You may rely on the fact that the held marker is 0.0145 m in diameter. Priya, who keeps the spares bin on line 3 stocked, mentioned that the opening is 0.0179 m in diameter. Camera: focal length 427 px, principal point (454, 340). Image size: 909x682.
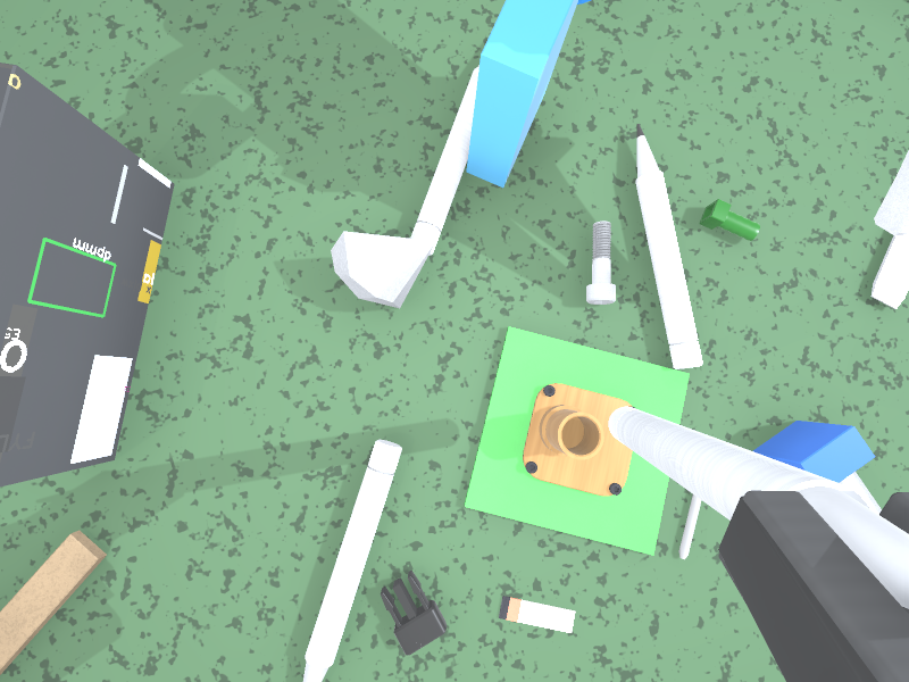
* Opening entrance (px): (580, 435)
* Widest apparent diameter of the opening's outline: 39 px
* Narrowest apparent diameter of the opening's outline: 37 px
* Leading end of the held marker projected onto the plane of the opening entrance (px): (600, 418)

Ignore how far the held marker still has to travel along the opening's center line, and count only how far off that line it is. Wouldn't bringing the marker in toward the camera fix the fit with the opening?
Yes

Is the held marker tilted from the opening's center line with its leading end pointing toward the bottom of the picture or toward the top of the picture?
Up

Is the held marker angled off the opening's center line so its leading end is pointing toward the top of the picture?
Yes

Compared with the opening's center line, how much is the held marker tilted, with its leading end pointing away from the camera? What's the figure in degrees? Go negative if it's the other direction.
+8.2

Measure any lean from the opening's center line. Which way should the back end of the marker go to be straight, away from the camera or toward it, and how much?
Away from the camera, 8.2 degrees.
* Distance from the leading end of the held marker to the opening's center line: 13 mm
